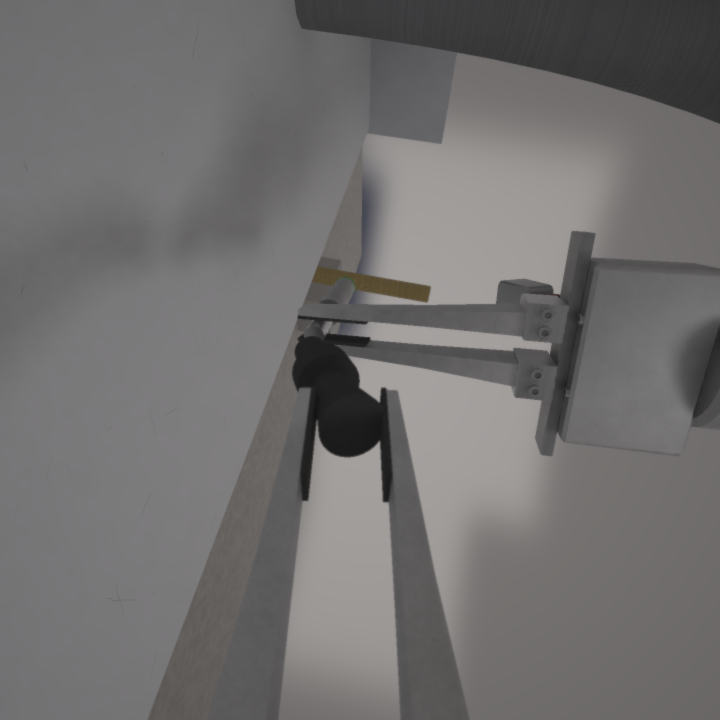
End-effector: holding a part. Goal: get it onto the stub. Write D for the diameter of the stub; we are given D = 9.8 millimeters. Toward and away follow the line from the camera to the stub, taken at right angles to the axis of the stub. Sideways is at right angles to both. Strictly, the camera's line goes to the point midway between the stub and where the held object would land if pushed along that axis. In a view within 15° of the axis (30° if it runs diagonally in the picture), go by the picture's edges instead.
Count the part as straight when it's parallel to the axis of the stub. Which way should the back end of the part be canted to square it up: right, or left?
It should be canted left.
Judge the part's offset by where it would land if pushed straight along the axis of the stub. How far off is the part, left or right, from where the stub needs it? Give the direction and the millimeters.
2 mm right
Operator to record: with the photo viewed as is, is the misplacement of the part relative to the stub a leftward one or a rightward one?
Rightward
